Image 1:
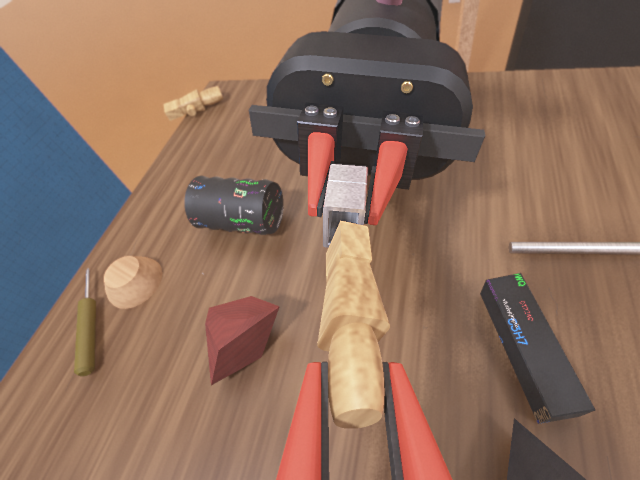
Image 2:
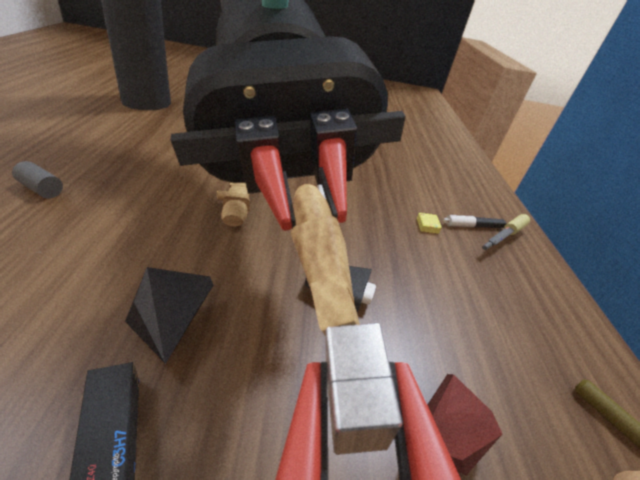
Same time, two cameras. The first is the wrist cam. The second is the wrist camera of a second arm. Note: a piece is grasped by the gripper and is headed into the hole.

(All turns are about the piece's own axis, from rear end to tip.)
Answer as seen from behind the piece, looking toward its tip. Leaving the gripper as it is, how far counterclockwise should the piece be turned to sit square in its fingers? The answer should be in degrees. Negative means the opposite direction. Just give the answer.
15
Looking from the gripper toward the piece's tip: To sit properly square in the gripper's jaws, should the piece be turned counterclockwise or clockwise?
Counterclockwise
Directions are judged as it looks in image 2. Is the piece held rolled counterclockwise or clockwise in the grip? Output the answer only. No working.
Counterclockwise
